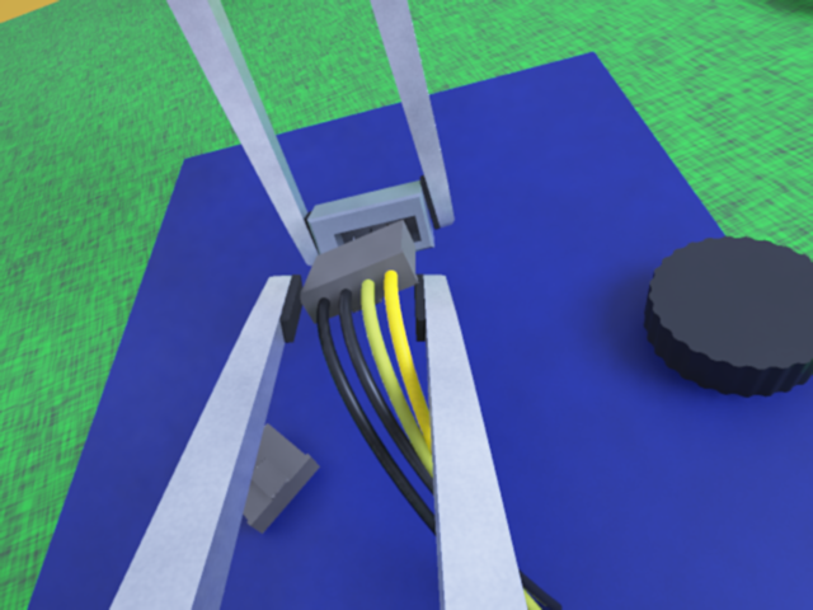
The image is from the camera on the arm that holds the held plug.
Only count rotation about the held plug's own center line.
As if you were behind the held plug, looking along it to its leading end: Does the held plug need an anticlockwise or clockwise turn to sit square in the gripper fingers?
clockwise
